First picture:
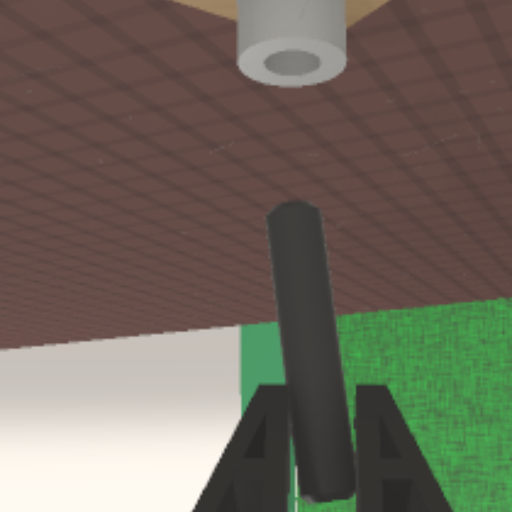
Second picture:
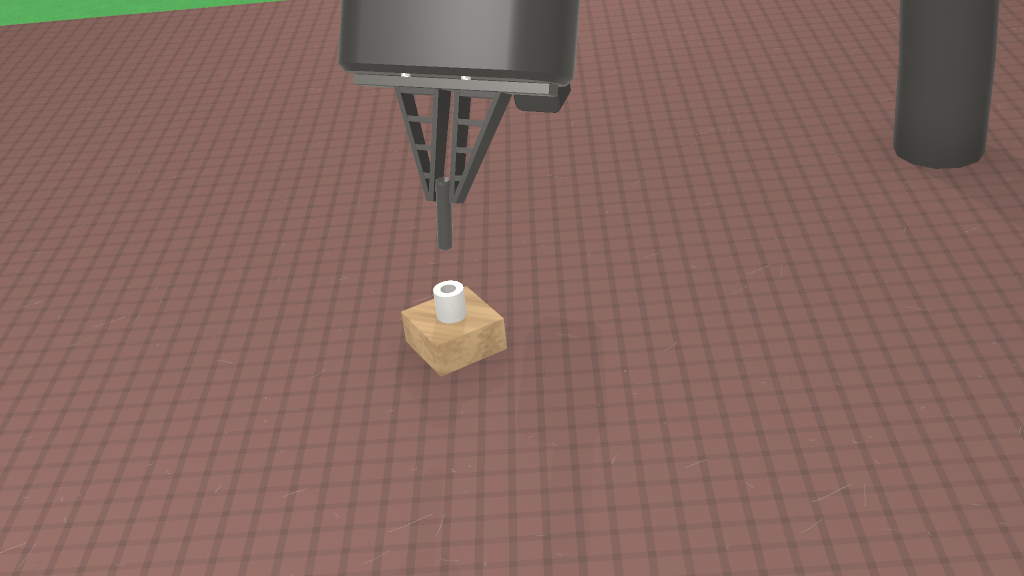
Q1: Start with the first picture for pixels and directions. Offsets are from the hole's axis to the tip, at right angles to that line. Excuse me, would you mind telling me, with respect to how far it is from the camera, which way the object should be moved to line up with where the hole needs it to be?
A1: Farther from the camera
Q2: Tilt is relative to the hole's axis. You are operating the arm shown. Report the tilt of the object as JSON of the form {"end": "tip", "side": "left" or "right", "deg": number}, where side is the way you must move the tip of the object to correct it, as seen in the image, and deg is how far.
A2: {"end": "tip", "side": "right", "deg": 6}
